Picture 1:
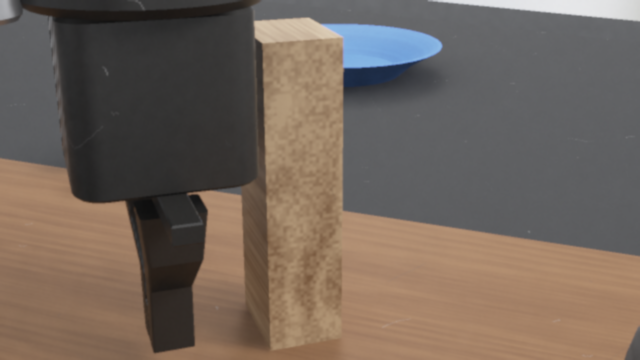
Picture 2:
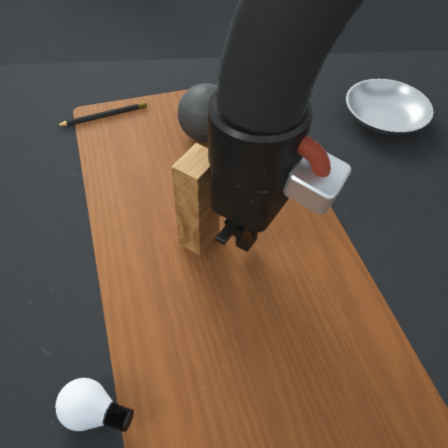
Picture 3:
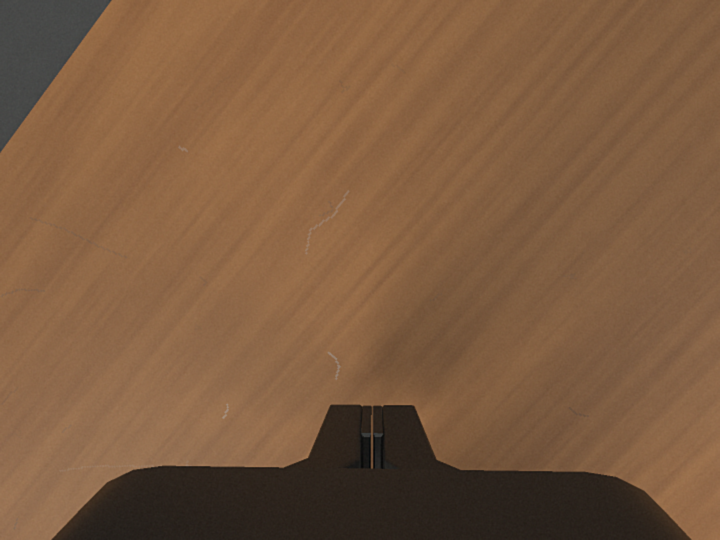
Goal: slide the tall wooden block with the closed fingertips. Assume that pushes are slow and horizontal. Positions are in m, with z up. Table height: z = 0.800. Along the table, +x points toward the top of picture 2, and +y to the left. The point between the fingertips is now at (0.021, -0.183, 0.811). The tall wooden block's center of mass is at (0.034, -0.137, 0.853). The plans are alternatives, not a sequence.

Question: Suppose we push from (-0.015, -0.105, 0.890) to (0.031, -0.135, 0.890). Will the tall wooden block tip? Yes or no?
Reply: Yes

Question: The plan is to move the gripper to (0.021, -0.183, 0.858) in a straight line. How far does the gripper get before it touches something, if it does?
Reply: All the way

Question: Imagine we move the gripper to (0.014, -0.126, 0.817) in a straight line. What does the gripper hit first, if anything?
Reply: The tall wooden block

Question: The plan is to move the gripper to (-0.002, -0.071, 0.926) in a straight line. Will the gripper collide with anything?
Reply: Yes

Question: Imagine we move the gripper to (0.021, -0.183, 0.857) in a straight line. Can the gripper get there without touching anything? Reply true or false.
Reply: true
